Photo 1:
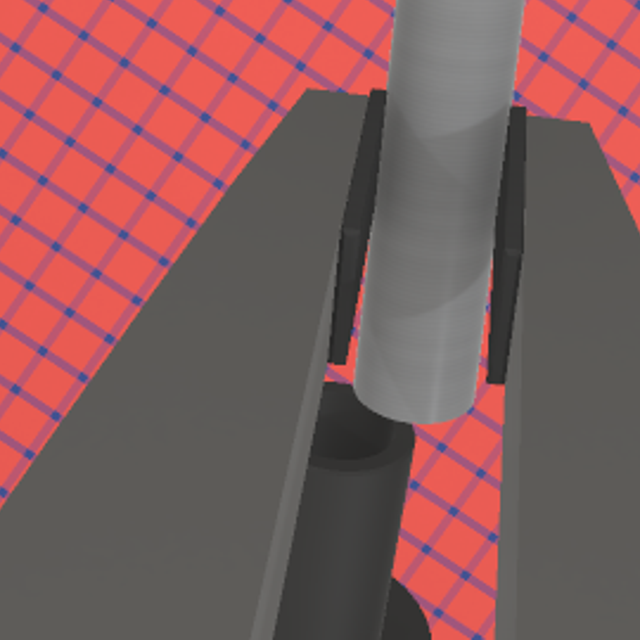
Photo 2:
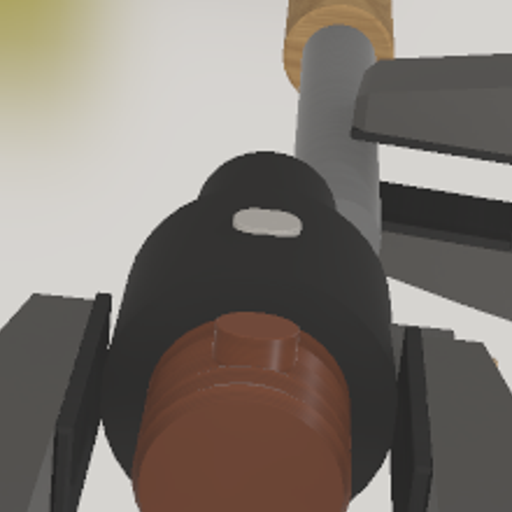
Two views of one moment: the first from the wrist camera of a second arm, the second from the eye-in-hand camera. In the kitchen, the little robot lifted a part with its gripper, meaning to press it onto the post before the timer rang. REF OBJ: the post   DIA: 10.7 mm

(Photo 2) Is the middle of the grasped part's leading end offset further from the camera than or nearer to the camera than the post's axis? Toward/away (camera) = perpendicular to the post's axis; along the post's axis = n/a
nearer

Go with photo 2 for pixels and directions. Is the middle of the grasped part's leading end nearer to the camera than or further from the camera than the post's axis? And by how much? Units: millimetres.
nearer, 7.2 mm

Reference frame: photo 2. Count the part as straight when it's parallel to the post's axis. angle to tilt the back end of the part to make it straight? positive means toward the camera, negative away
-3.0°

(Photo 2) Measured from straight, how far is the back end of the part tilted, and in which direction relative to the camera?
3.0°, toward the camera
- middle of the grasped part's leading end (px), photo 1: [335, 424]
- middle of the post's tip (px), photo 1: [414, 389]
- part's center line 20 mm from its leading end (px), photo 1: [303, 613]
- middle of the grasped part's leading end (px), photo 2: [266, 216]
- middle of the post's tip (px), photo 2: [334, 240]
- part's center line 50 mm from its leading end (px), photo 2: [241, 479]
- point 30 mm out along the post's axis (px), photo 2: [330, 386]
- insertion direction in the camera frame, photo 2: [0.05, -0.37, 0.93]
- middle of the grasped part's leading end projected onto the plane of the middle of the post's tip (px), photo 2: [270, 178]
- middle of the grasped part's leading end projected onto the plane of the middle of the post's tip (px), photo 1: [345, 333]
